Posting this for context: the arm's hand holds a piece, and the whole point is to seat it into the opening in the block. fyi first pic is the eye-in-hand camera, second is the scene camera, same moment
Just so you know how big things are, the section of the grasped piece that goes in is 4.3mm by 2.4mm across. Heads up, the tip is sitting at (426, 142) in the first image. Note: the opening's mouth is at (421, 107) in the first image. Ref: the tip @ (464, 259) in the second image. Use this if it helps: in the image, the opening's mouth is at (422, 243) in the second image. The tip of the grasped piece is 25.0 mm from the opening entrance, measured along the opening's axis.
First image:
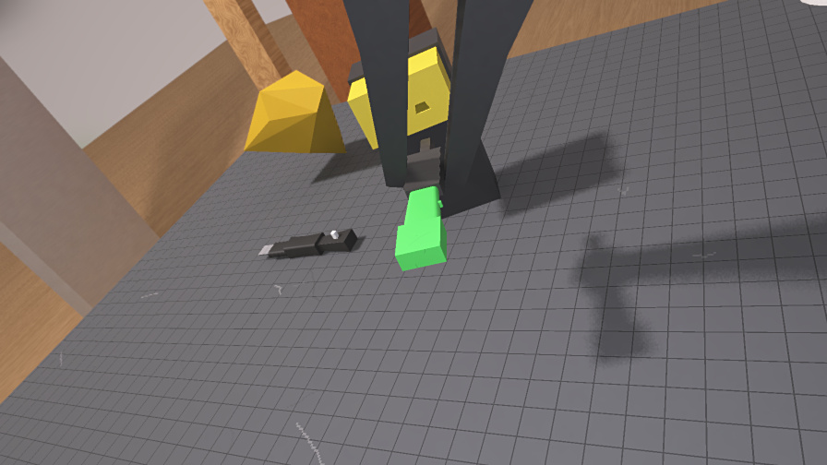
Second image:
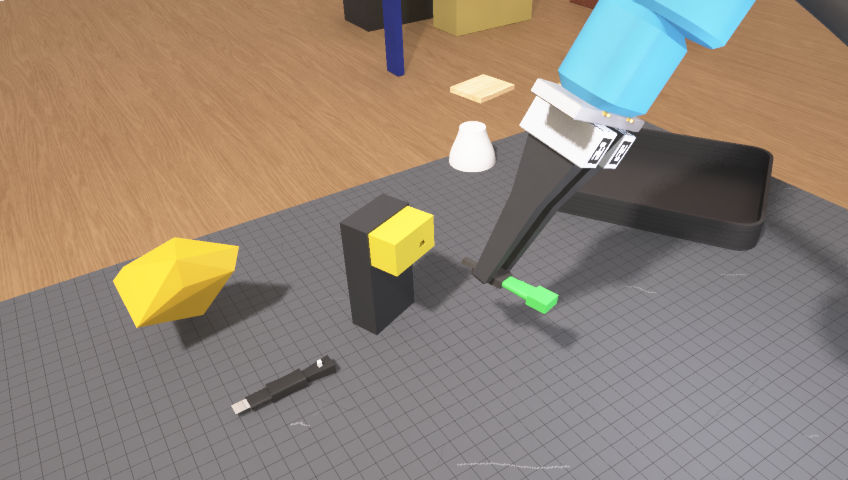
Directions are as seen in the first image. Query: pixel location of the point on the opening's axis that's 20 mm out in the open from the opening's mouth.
(422, 133)

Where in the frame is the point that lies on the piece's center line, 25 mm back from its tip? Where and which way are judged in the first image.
(424, 192)

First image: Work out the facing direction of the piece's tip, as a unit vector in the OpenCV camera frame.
[0.04, -0.65, 0.76]

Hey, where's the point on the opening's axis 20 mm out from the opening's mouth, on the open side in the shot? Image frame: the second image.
(454, 256)

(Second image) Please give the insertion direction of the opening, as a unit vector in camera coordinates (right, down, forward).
[-0.81, -0.32, 0.49]

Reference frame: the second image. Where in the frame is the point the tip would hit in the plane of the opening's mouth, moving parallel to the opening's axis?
(423, 243)

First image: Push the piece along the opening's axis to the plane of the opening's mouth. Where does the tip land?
(425, 108)

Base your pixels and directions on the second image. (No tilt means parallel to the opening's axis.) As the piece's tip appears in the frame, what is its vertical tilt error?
Tip tilted up

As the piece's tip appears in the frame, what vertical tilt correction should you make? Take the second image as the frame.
Tip tilted down

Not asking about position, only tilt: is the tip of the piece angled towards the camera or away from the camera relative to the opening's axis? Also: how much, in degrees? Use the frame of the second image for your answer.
1° away

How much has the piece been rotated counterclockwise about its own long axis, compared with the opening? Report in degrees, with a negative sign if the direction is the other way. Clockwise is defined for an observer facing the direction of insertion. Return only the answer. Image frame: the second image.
-5

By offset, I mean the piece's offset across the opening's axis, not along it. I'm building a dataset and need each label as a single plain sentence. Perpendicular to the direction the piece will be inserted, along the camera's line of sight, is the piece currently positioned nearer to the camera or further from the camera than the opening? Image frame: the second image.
It is positioned further from the camera.
